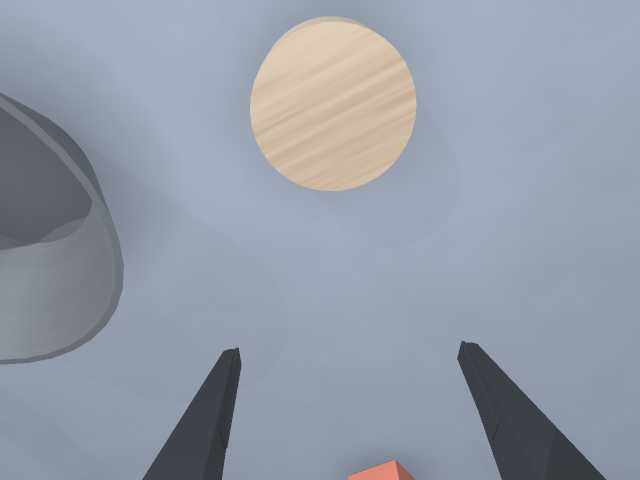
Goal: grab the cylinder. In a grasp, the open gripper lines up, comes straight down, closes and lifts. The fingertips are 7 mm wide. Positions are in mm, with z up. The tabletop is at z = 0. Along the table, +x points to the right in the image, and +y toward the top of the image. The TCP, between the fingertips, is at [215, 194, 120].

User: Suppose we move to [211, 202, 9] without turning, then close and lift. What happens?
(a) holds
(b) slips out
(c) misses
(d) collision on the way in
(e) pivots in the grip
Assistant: b
